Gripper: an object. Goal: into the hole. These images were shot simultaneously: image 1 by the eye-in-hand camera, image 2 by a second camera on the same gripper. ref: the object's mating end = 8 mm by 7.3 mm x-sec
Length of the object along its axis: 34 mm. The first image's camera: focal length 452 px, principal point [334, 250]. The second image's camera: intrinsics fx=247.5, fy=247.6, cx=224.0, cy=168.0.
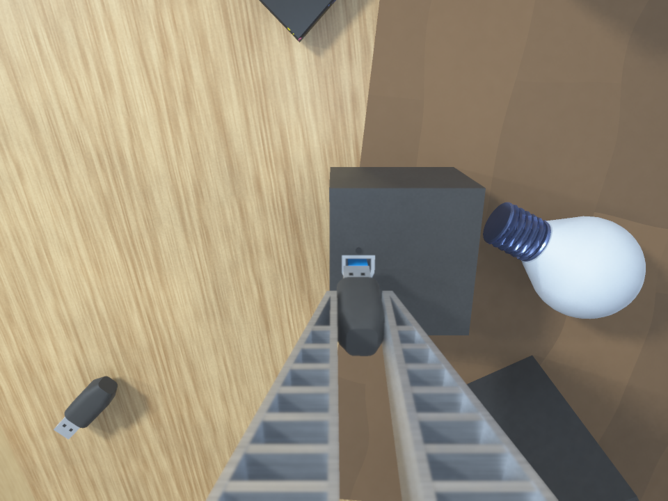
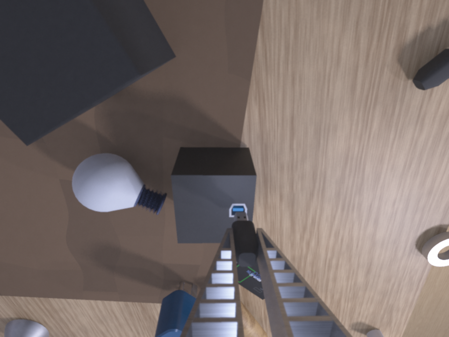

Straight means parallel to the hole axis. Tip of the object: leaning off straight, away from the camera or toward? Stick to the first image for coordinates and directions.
Toward
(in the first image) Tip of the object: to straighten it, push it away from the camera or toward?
Away
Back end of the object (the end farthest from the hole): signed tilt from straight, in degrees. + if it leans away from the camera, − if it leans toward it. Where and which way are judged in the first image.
5°
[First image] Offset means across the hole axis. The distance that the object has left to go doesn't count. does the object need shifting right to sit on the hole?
yes
